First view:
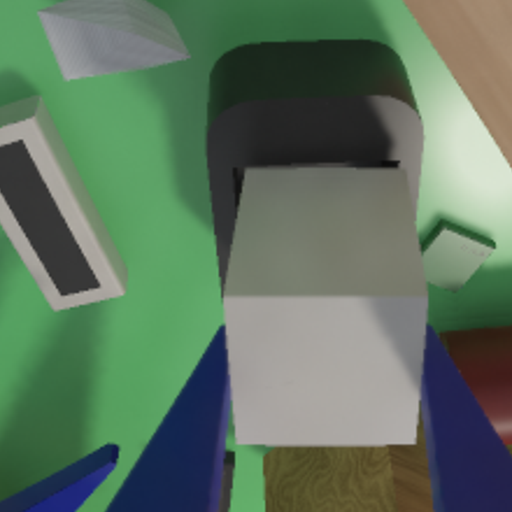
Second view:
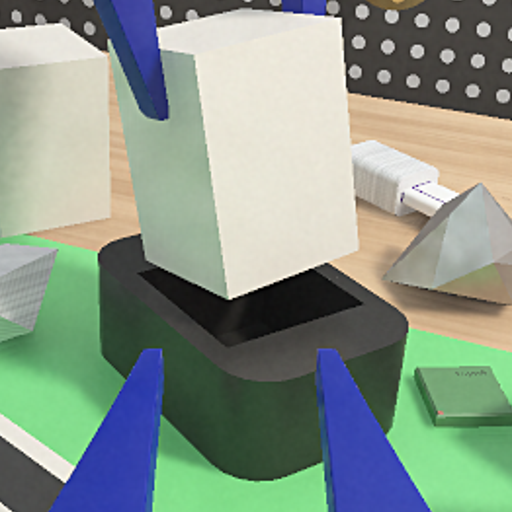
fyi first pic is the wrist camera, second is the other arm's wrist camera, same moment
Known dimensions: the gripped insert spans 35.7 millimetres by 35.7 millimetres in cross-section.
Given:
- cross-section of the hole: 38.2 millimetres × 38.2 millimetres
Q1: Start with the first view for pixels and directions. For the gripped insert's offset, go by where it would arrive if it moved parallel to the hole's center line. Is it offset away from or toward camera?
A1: Toward
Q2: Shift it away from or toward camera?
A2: Away
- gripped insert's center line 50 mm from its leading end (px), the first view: [325, 372]
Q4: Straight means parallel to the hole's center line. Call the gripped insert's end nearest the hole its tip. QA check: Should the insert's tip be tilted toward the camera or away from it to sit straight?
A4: The tip should be tilted 11° toward the camera.
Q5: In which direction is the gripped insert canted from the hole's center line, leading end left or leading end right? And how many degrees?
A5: right, 4°
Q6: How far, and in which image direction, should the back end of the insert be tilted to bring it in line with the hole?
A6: 4° to the right
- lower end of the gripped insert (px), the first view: [325, 236]
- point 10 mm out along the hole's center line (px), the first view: [319, 254]
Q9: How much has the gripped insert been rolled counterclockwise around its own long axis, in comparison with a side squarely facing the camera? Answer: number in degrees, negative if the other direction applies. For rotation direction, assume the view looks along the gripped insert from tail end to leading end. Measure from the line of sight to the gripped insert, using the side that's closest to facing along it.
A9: 0
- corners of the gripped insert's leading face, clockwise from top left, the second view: [145, 260], [267, 217], [359, 250], [228, 299]
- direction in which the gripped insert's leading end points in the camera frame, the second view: [0.12, 0.88, 0.46]
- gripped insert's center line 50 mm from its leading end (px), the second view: [221, 33]
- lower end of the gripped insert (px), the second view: [250, 255]
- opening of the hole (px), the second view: [249, 288]
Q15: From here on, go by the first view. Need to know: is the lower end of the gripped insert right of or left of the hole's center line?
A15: right
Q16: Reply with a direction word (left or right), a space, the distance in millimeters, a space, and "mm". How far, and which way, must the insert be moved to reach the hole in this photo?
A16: left 1.9 mm
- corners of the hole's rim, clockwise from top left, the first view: [232, 167], [399, 160], [390, 279], [242, 287]
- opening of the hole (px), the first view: [316, 226]
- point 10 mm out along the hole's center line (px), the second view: [251, 249]
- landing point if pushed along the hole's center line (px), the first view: [323, 217]
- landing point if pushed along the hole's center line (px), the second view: [248, 281]
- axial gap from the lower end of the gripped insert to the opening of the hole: 6.9 mm
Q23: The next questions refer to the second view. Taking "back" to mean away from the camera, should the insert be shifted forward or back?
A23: forward
